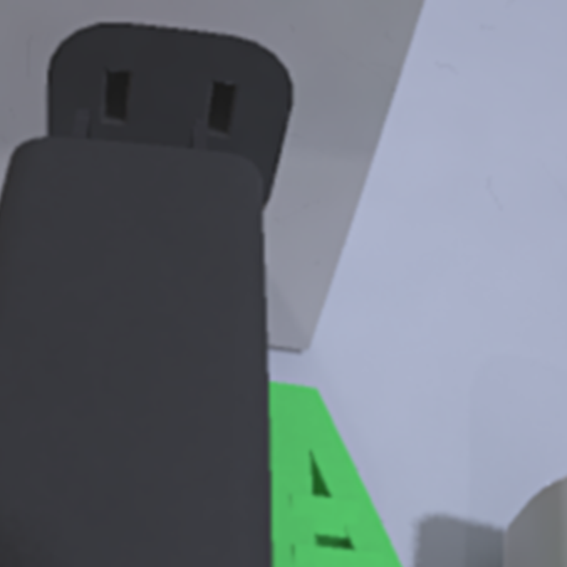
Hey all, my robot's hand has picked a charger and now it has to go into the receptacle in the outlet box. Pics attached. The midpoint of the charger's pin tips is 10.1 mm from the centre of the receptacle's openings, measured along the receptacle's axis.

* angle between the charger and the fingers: 2°
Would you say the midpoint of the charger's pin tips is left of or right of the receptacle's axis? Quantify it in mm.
left, 3 mm
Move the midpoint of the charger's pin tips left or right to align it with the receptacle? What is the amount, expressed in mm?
right, 3 mm
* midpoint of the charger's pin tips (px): (137, 169)
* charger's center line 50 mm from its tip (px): (99, 556)
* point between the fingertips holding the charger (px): (117, 397)
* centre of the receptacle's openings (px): (164, 136)
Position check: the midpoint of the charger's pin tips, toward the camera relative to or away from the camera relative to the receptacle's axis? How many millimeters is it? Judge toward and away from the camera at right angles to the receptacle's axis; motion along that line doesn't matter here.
toward, 2 mm
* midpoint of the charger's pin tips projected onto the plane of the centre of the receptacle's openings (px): (145, 120)
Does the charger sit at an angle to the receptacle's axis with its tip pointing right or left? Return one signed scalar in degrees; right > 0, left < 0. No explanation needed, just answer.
-2
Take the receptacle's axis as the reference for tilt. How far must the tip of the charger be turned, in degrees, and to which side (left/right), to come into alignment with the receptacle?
2 degrees, right
